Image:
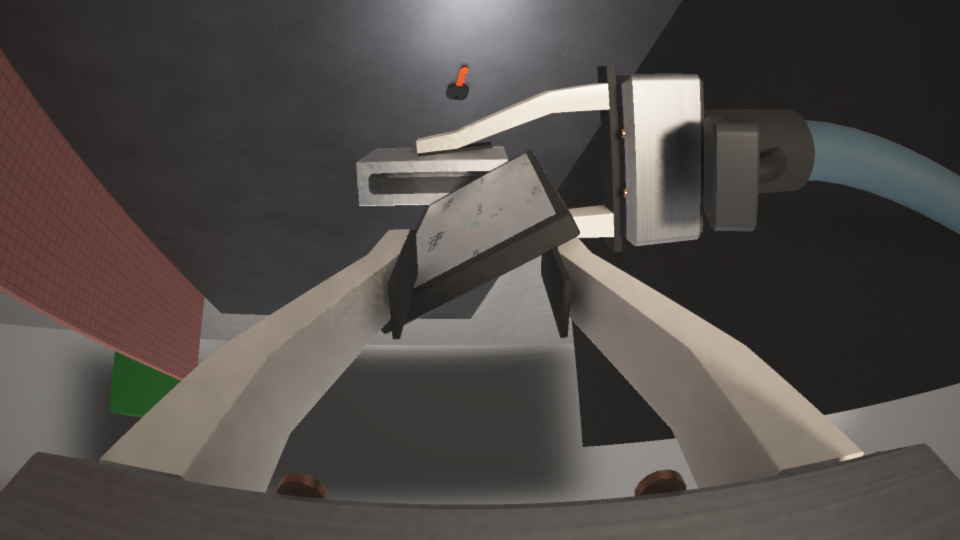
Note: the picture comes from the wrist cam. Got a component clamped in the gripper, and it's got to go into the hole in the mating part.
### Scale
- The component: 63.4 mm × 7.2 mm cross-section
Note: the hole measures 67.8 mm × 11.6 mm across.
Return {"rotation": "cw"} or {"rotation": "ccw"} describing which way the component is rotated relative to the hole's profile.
{"rotation": "ccw"}

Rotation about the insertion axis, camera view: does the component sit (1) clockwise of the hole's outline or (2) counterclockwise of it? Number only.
2

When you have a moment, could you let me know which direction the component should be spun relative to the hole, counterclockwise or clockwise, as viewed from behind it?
Clockwise

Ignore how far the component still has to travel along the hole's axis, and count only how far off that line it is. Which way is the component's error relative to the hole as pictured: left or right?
Right

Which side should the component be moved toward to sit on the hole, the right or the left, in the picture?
left

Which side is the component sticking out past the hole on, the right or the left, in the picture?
right

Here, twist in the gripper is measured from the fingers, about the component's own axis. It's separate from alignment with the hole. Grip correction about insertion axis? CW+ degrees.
+29°

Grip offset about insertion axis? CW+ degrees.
-29°

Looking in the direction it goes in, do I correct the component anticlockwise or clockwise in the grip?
clockwise
